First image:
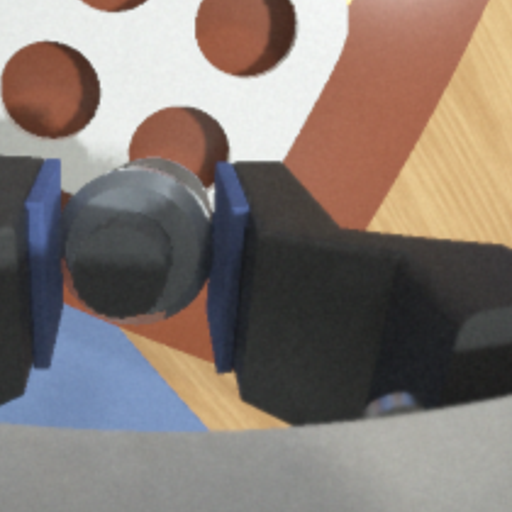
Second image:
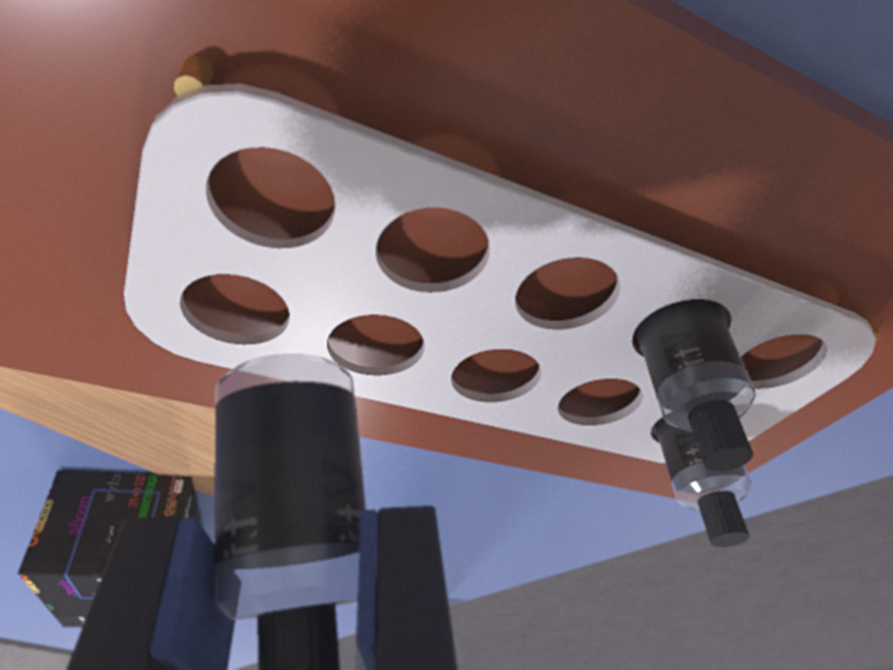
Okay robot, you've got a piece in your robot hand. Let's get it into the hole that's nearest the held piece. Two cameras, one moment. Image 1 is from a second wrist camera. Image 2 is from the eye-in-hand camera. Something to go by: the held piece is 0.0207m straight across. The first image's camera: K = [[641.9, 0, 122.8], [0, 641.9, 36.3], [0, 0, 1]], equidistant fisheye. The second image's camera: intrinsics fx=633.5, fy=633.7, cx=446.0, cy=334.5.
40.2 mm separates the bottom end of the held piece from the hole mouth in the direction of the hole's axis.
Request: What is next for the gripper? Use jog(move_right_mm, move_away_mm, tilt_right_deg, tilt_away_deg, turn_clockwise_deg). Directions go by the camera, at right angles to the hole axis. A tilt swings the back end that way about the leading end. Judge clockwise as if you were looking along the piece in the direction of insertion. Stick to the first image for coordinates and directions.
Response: jog(6.5, 3.1, 4, 16, 0)
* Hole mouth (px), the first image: (179, 155)
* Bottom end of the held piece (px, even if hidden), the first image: (153, 214)
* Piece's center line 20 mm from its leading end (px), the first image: (142, 233)
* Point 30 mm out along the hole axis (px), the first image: (187, 204)
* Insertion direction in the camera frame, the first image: [0.03, -0.14, 0.99]
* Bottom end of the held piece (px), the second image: (285, 374)
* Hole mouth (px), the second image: (271, 201)
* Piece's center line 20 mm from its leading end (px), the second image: (292, 505)
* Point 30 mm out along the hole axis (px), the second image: (247, 317)
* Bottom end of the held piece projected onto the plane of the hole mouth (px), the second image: (309, 209)
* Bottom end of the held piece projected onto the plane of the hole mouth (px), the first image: (150, 145)
